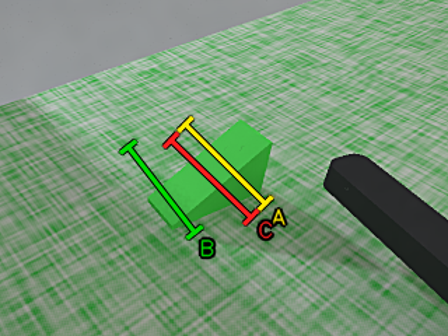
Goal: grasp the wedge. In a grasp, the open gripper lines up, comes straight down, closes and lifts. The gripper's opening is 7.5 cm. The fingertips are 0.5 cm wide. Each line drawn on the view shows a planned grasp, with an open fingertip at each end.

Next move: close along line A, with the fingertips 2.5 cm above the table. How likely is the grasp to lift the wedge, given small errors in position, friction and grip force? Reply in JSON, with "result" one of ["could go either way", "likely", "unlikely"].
{"result": "unlikely"}
